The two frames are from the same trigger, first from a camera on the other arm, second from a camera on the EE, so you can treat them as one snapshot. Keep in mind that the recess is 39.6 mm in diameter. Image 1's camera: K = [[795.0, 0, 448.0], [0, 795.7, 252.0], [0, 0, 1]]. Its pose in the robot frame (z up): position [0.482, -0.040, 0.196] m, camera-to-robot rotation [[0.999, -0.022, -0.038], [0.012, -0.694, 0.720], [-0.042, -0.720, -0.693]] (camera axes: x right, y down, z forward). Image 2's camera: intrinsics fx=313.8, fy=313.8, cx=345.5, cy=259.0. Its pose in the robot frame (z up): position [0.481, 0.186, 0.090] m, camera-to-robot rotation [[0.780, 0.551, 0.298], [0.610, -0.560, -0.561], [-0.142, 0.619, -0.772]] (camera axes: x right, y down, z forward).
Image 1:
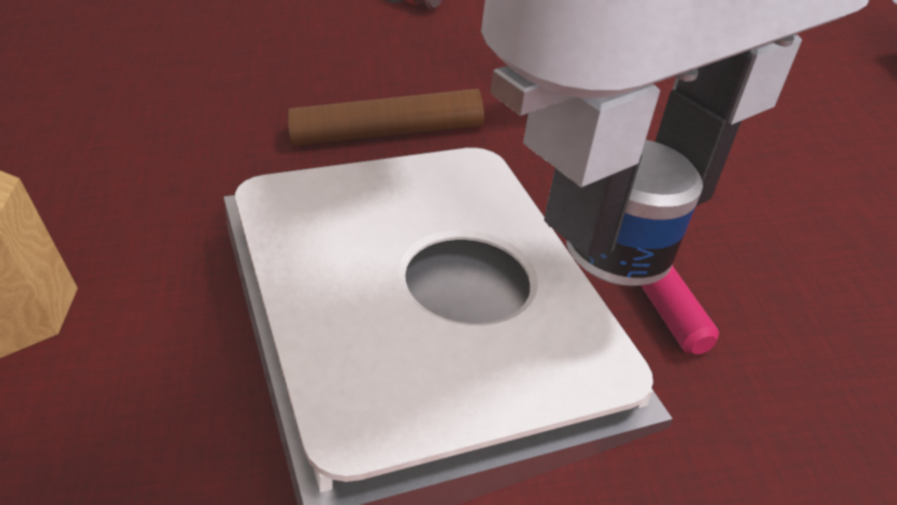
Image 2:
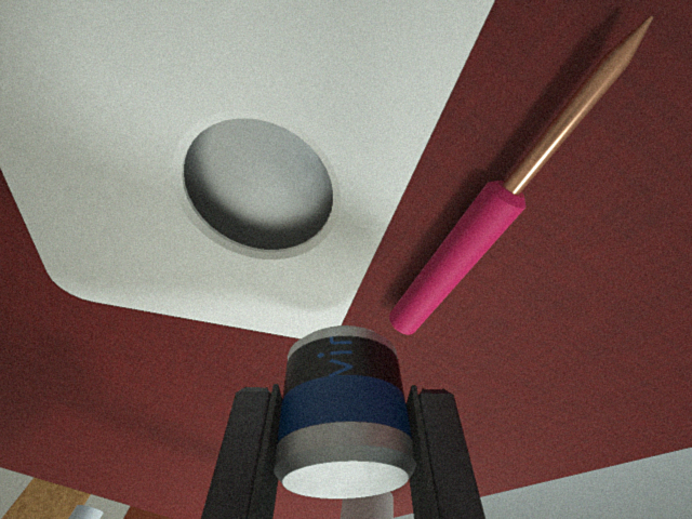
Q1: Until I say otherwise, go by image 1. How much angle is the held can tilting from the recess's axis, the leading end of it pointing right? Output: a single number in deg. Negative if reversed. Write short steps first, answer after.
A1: Leading end at (617, 254)
30 mm back along its center line: (647, 165)
If it were straight, that would be at (644, 166)
The difference has a component of 2.7 px right
At about 3.97 px/mm, that's 2.7 / 3.97 = 0.7 mm
Its back end leans asin(0.7 / 30) = 1° that way, so its leading end points left
Final answer: -1

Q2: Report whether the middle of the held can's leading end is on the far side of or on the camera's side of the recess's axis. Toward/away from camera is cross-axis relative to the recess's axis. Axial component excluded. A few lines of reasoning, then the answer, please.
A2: Image 1: leading end at (617, 254), recess at (468, 274)
Image 2: leading end at (342, 354), recess at (258, 197)
Let g be the gap along the axis, d the offset away from image 1's camera, and s the offset to the right in image 1
s ≈ 41.3 mm
In image 1 it looks 11.7 mm out along the axis: 0.74 g + 0.67 d - 0.08 s = 11.7
In image 2 it looks 30.1 mm out along the axis: 0.55 g - 0.78 d + 0.3 s = 30.1
Solving: g = 24.9 mm, d = -5.1 mm
Final answer: Camera's side

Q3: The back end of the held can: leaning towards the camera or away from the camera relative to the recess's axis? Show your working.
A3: If it were straight, the held can would be seen about 51° from end-on
It's seen about 53° from end-on
Its back end leans 53 - 51 = 2° away from the camera, so its leading end points towards the camera
Final answer: Away

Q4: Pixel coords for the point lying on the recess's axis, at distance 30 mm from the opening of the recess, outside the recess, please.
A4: (479, 198)

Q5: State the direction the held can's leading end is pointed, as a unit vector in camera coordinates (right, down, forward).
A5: [-0.12, 0.76, 0.63]

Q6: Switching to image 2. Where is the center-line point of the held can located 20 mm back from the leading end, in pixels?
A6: (344, 430)

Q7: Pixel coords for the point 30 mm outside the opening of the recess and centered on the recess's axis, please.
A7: (224, 277)

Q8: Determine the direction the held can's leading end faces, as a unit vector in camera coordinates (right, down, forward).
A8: [-0.03, -0.66, 0.75]

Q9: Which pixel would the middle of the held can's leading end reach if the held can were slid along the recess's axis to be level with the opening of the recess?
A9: (343, 289)

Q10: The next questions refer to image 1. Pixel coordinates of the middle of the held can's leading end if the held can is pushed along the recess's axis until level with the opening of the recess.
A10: (598, 315)
